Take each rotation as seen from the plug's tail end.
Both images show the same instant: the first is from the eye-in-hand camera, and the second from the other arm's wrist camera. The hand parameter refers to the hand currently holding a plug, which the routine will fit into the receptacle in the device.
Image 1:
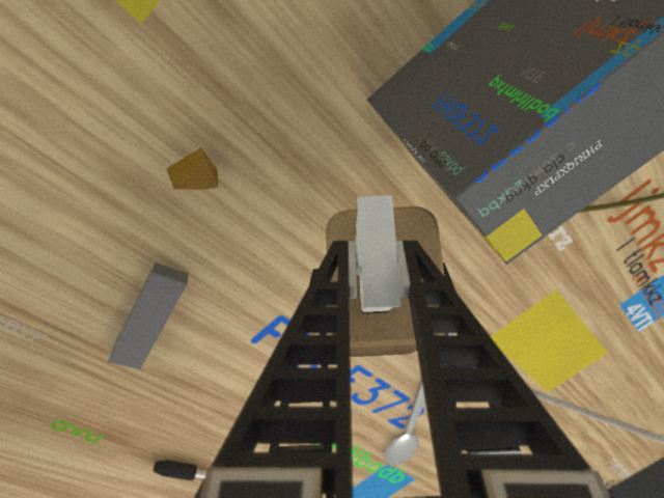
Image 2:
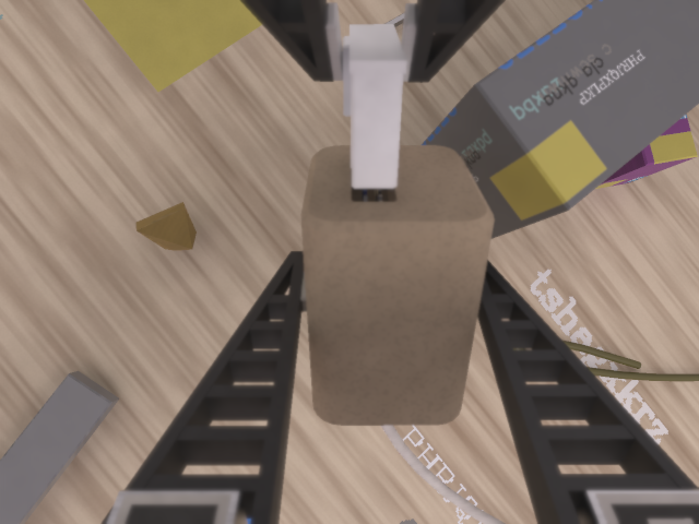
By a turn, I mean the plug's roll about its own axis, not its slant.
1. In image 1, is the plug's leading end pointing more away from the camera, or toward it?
away
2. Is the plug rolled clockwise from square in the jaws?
no
